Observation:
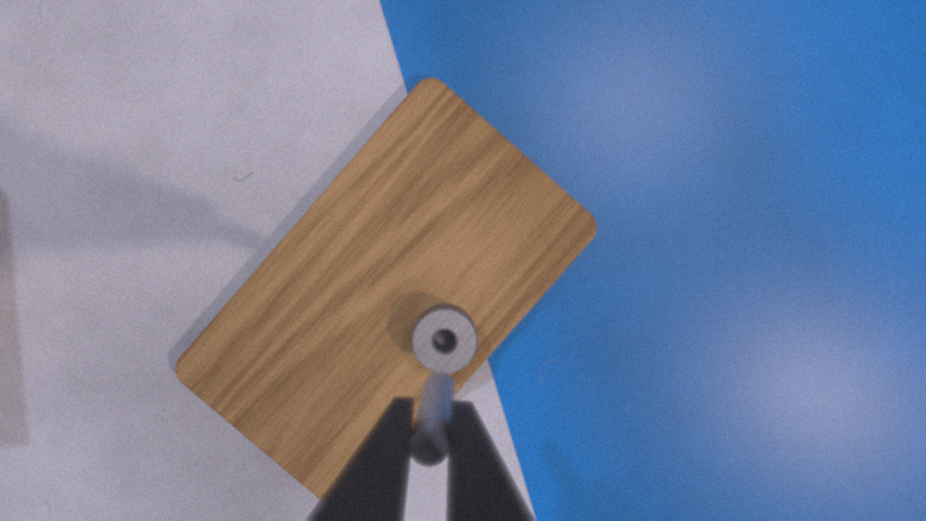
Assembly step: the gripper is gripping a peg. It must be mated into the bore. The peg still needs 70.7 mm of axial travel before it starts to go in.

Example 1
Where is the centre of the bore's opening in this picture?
[444, 341]

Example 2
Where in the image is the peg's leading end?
[439, 386]

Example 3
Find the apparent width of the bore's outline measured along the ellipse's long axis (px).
22 px

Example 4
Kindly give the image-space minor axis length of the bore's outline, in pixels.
22 px

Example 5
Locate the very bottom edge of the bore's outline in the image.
[444, 352]

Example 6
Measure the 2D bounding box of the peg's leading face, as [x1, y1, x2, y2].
[424, 371, 455, 401]

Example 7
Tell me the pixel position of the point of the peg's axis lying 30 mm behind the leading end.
[430, 440]

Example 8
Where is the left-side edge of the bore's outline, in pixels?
[433, 341]

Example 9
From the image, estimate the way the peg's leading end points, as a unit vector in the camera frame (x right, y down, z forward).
[0.02, -0.11, 0.99]

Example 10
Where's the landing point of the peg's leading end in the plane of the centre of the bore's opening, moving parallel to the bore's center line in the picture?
[441, 331]

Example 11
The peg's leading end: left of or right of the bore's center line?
Left

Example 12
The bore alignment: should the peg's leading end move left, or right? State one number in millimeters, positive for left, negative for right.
-0.9

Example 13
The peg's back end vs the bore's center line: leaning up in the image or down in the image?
Down

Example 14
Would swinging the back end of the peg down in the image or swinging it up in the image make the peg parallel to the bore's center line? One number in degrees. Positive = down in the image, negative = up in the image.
-3

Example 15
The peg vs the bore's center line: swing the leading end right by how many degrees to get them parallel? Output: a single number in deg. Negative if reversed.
-2

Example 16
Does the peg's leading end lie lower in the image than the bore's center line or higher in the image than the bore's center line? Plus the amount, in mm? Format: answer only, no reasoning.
Higher, 2.8 mm

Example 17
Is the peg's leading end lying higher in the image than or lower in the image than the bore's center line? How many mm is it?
Higher, 2.8 mm
